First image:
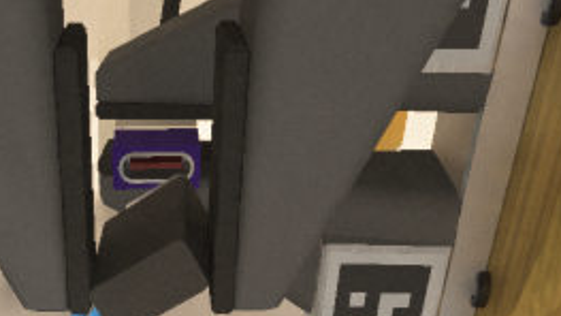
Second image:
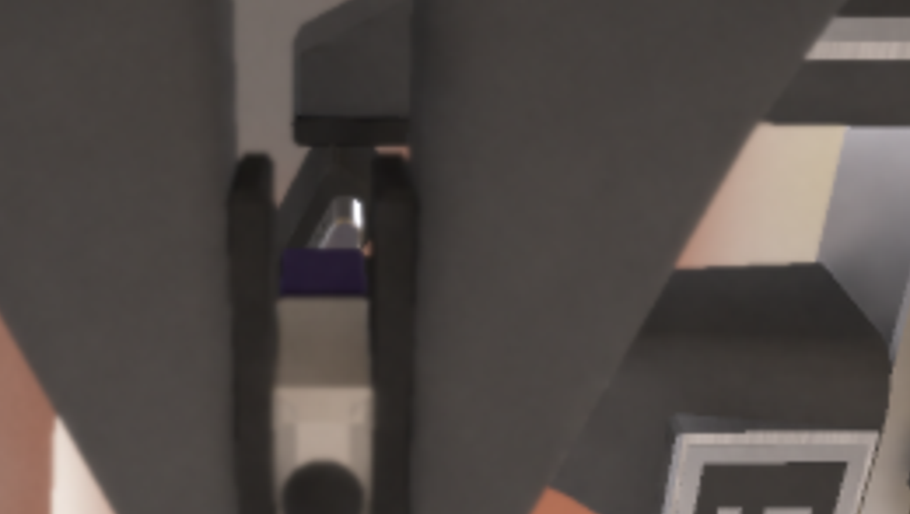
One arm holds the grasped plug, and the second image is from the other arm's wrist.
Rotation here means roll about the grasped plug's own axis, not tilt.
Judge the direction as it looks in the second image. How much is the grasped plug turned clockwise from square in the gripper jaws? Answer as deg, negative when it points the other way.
31
